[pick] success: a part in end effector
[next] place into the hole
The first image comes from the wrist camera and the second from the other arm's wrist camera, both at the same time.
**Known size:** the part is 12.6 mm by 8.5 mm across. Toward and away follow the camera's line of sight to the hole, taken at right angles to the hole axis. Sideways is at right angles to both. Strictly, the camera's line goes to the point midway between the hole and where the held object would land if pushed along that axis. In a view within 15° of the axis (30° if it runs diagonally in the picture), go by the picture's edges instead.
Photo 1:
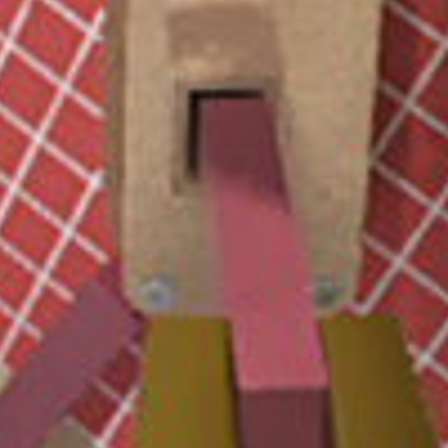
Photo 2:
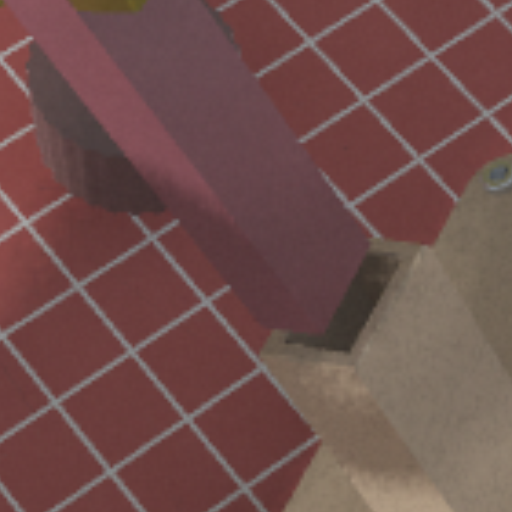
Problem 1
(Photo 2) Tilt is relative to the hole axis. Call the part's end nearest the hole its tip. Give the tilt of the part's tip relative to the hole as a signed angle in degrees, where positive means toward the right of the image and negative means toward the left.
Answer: +2°

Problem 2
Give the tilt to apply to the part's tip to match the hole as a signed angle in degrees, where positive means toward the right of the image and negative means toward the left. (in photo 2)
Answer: -2°

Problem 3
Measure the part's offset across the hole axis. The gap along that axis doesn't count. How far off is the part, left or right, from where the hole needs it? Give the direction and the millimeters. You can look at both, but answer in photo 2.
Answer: 1.5 mm left

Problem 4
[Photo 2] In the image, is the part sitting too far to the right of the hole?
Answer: No
